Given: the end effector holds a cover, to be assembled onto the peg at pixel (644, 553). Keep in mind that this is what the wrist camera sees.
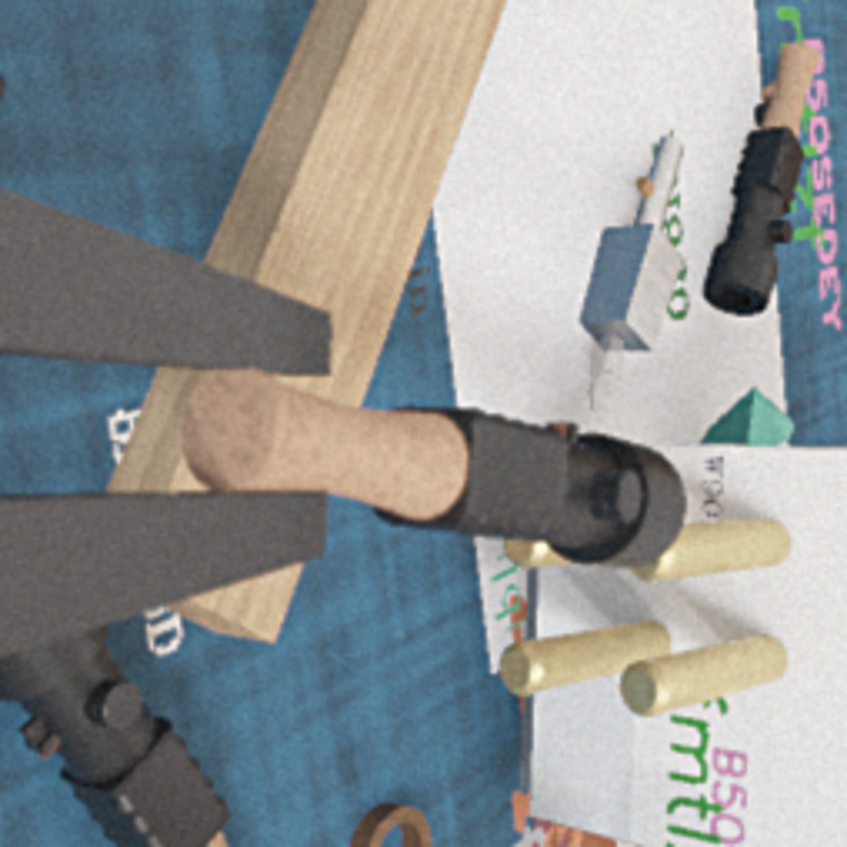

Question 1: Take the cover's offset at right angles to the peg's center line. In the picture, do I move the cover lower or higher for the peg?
Move it lower in the picture.
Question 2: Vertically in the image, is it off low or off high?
High
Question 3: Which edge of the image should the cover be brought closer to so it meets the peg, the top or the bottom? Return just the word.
bottom
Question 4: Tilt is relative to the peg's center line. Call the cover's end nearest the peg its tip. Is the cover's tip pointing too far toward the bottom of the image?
Yes
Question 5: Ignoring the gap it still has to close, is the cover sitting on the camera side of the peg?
Yes
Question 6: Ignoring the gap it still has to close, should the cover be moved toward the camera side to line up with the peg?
No
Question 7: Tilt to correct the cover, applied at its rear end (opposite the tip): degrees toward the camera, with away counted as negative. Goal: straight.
-5°
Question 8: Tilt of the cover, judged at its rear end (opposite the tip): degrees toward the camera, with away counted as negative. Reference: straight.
5°
